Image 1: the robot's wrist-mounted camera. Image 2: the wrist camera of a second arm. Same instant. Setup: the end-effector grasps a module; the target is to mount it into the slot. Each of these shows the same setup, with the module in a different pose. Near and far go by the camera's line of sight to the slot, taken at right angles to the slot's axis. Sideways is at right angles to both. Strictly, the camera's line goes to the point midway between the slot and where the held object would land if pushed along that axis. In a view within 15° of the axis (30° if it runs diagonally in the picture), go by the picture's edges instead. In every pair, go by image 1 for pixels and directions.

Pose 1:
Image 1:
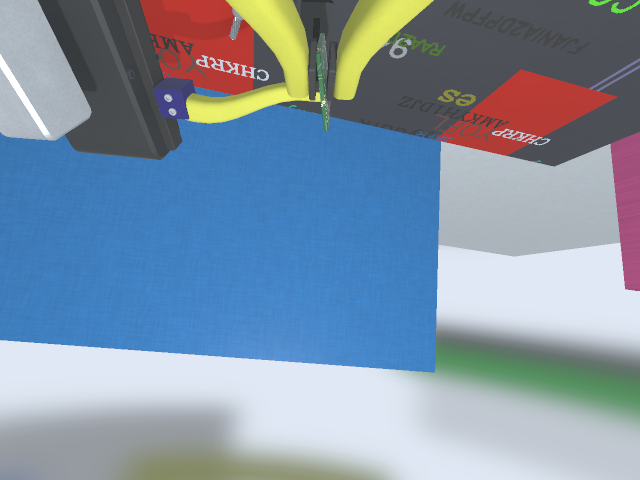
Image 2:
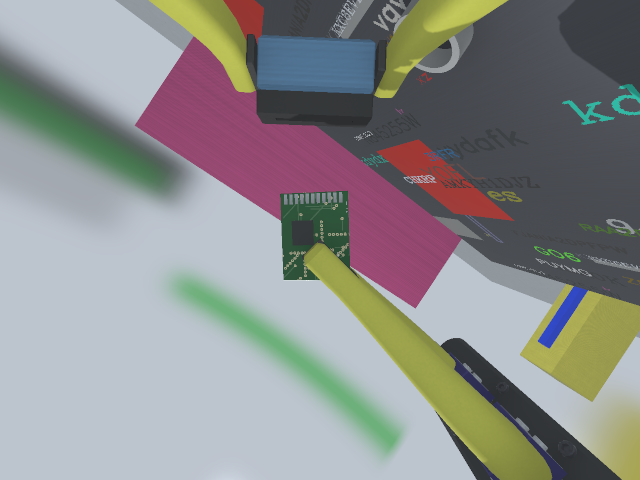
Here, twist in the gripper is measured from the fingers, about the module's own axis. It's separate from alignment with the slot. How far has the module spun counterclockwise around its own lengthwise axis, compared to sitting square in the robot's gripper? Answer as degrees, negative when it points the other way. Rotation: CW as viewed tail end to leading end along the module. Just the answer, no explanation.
9

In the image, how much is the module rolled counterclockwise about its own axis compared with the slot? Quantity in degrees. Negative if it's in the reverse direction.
9

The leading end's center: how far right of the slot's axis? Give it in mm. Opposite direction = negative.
4.5

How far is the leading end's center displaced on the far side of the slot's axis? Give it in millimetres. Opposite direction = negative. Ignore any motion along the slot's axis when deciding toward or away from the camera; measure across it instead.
-0.7

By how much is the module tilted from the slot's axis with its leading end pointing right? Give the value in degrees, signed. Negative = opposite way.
3

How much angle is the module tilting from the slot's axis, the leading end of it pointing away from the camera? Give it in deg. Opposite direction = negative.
4

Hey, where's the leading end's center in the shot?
(325, 68)

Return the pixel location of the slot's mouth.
(315, 51)

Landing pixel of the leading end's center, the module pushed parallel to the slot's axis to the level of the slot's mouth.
(325, 50)

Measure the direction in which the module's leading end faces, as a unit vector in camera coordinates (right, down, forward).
[0.06, -0.67, 0.74]

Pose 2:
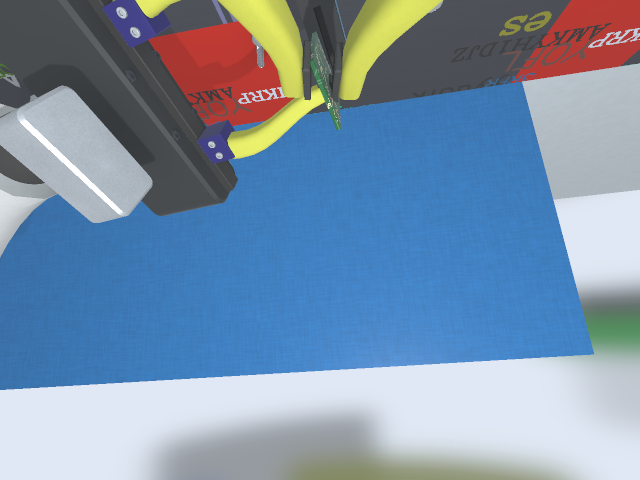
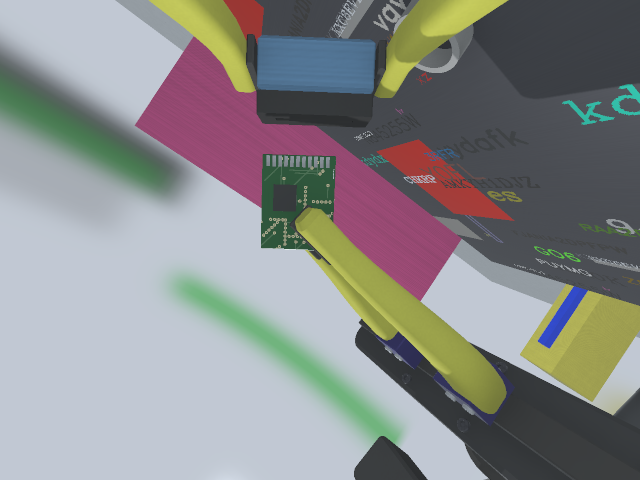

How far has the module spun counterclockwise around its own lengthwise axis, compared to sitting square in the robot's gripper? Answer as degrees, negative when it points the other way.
25

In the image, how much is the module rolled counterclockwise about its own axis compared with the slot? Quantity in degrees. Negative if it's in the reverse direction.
3

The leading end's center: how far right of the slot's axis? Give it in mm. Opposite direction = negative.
-0.2

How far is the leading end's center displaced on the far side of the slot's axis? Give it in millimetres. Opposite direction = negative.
5.0

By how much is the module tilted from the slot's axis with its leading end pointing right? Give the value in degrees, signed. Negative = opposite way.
0

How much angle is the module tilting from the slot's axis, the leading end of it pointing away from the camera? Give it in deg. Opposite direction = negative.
0

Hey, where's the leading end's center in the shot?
(326, 64)

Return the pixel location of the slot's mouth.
(327, 42)

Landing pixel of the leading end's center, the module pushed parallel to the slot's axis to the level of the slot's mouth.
(326, 55)

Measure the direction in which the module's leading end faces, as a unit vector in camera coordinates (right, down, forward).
[0.03, -0.72, 0.69]

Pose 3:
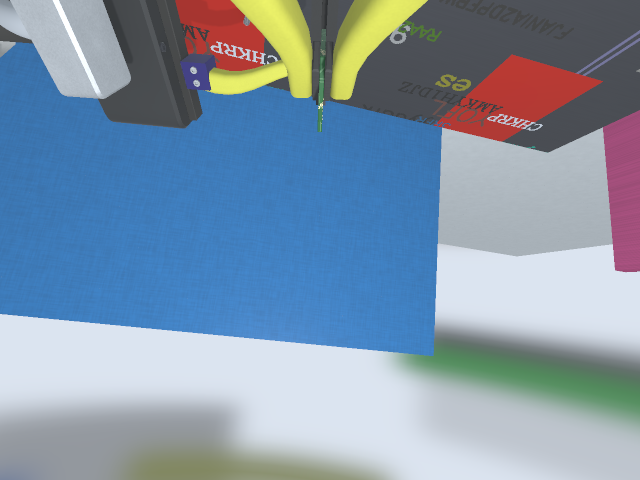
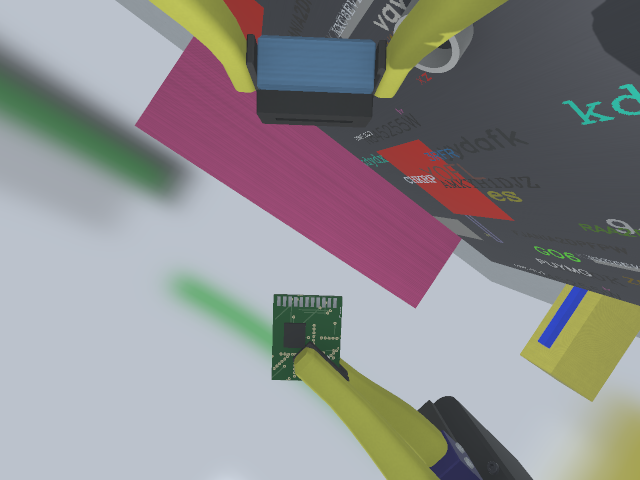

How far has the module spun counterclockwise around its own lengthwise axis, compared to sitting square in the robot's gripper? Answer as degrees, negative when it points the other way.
0

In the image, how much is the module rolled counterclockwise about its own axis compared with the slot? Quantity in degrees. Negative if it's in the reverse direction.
0

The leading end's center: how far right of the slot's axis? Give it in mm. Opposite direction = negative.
0.0

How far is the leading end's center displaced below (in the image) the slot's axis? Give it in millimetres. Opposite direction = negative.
0.0

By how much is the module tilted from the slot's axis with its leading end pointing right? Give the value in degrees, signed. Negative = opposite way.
0

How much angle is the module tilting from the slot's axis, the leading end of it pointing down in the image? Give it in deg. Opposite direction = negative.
0

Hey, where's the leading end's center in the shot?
(322, 64)

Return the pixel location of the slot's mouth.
(324, 26)

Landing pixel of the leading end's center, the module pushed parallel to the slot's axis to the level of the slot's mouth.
(324, 26)

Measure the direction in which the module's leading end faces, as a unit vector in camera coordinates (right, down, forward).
[0.03, -0.72, 0.69]

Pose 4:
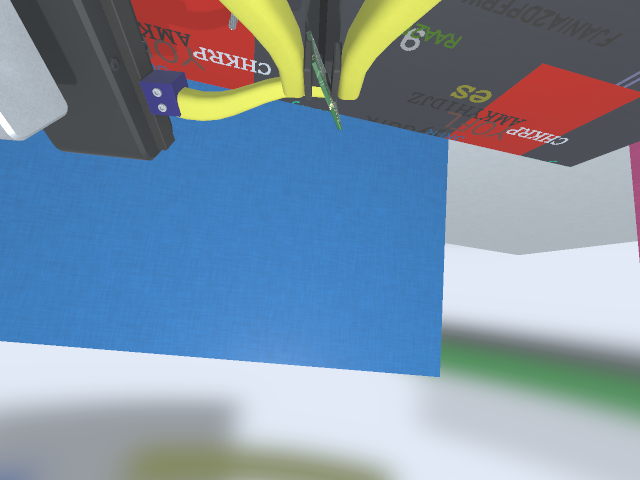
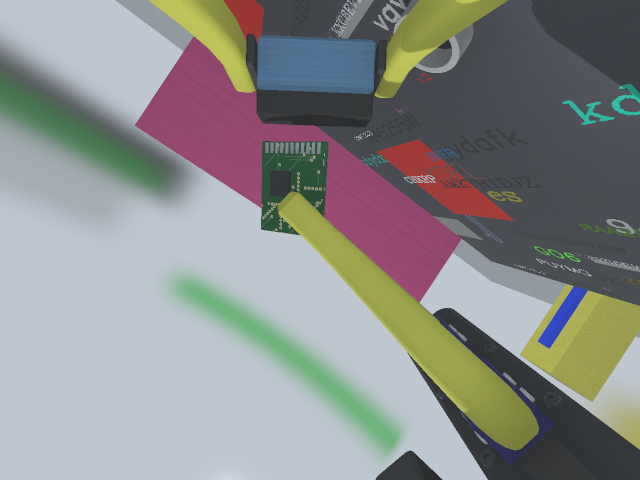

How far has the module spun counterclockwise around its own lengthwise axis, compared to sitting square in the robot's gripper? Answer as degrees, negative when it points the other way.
25

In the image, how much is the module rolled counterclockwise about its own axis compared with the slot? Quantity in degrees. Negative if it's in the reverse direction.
25

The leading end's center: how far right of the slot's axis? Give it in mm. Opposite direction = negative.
-0.1

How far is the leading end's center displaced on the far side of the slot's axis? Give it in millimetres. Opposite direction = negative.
6.6

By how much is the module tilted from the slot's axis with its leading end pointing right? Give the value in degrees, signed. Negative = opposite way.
-5

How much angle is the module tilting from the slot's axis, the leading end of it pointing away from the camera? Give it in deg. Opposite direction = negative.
-1

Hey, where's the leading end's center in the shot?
(320, 63)

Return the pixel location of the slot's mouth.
(322, 39)

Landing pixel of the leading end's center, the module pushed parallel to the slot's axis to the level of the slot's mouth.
(321, 57)

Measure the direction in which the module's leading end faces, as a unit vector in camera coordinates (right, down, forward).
[-0.06, -0.74, 0.67]

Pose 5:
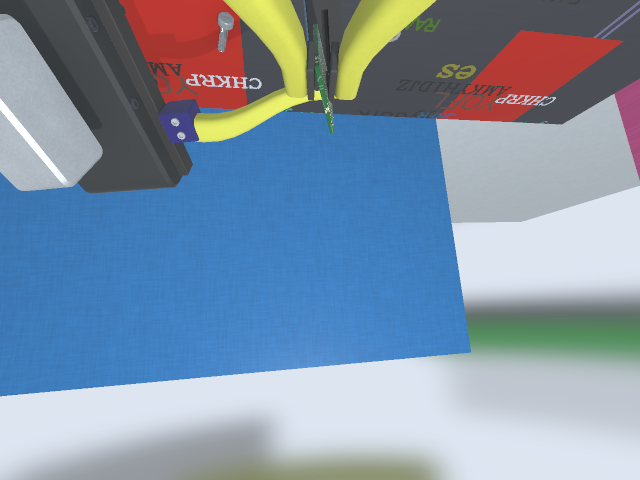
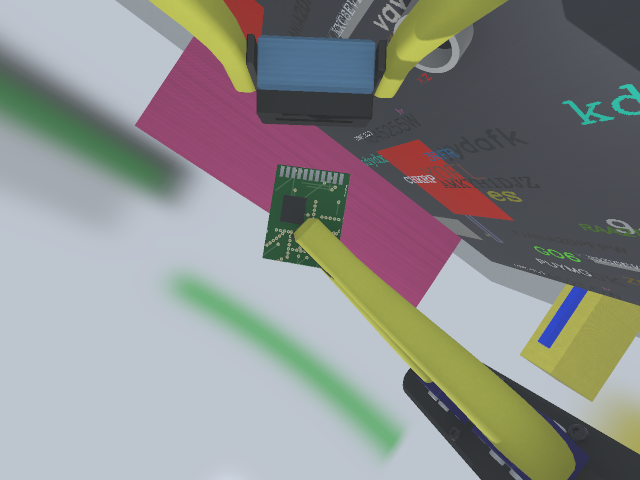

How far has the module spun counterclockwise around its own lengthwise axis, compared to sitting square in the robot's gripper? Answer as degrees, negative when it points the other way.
15

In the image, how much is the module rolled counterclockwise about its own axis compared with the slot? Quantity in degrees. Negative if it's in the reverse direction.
9

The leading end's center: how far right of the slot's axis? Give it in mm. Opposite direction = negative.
-3.3

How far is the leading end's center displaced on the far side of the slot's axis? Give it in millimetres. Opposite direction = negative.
-1.5

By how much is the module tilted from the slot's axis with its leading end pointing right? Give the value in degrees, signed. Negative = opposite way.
7

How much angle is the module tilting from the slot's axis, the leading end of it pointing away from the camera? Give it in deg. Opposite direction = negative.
-5

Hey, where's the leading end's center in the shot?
(322, 58)

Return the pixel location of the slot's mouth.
(326, 45)

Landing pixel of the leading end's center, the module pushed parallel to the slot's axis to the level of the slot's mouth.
(318, 45)

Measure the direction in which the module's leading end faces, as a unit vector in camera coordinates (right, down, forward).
[-0.01, -0.80, 0.59]

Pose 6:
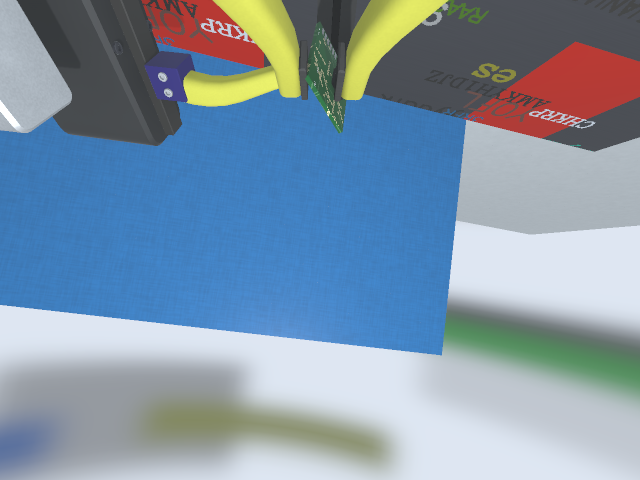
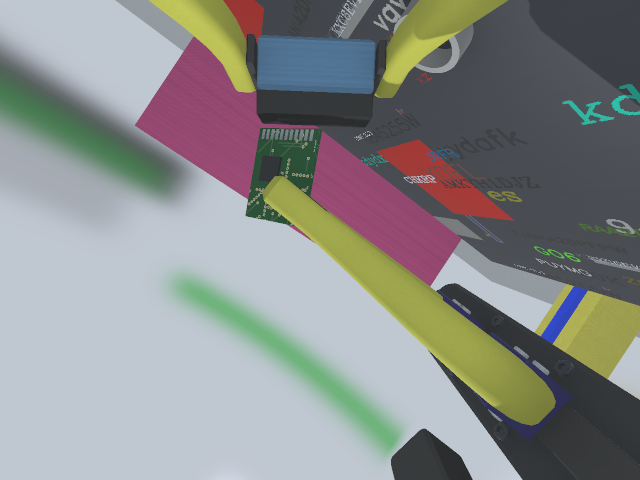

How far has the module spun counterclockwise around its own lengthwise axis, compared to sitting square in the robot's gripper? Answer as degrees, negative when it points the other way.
31

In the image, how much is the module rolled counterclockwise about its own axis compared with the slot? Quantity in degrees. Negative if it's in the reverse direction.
31

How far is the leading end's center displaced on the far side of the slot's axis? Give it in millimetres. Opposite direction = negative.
8.2

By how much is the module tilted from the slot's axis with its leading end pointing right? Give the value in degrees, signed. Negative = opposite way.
3

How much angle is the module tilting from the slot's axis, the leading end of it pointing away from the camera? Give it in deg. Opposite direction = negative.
-8

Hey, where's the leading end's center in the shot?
(333, 53)

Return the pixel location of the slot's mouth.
(335, 26)

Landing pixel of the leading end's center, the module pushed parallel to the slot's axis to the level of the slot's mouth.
(334, 49)

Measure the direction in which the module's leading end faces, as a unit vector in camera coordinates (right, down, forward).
[0.13, -0.86, 0.49]
